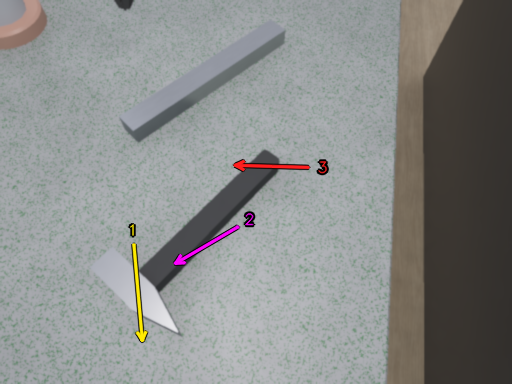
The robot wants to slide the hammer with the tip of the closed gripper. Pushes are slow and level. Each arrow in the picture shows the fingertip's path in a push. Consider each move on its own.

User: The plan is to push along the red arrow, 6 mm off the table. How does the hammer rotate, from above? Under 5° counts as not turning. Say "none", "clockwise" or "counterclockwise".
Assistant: counterclockwise

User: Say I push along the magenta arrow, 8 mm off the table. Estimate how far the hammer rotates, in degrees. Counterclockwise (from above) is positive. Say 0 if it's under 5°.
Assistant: 17
